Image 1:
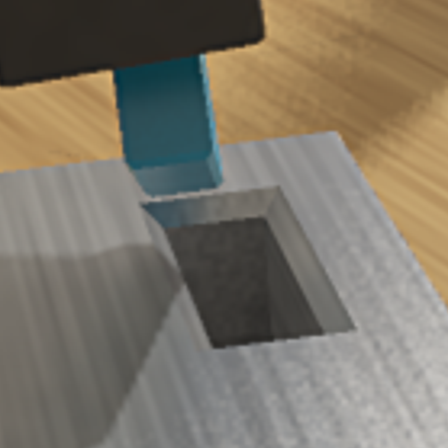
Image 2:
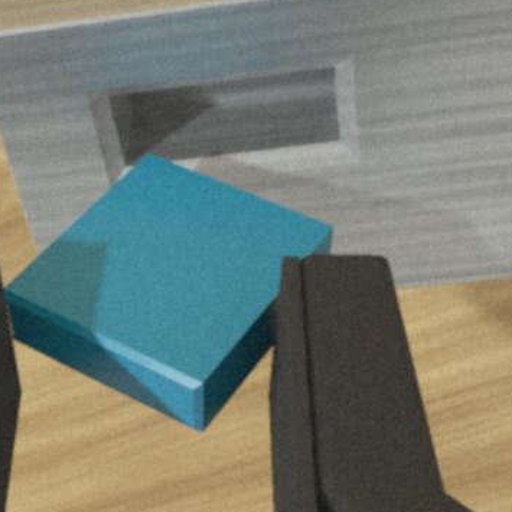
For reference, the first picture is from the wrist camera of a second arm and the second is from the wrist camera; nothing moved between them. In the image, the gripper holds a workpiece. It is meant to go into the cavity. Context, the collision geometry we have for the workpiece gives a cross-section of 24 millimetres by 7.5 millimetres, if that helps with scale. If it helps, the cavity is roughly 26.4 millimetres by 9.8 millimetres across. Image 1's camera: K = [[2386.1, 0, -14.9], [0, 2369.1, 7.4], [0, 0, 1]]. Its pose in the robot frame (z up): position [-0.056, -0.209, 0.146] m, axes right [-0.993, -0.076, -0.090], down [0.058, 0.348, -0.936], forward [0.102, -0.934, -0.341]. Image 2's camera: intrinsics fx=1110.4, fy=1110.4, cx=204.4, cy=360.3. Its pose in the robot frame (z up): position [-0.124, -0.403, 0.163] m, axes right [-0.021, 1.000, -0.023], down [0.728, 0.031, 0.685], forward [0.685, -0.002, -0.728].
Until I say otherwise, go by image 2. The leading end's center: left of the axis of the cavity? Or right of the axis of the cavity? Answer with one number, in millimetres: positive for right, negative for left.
1.7

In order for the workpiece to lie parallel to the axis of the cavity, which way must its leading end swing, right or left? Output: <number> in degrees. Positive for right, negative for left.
-31

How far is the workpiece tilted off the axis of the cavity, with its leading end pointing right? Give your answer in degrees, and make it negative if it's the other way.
31

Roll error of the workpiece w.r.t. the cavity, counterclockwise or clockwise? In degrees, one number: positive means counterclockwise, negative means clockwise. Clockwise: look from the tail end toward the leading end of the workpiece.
-10

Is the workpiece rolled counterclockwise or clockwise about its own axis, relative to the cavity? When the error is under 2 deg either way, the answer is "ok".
Clockwise

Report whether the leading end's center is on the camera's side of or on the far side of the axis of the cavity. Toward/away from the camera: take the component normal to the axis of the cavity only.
Far side

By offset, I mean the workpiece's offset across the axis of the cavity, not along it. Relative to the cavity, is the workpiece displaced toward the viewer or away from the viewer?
Away from the viewer
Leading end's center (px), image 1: (177, 179)
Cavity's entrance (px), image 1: (240, 263)
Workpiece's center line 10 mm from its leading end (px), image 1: (162, 69)
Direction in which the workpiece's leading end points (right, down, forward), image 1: [0.12, 0.97, -0.20]
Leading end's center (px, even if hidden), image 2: (240, 210)
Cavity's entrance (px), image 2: (225, 127)
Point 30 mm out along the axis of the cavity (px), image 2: (223, 291)
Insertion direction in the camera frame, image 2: [0.02, -0.68, 0.73]
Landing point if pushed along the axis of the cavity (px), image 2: (240, 164)
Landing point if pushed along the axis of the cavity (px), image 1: (184, 275)

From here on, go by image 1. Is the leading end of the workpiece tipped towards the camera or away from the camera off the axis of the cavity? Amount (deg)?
Towards, 31 deg

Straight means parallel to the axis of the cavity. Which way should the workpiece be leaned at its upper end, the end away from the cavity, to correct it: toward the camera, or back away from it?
Toward the camera
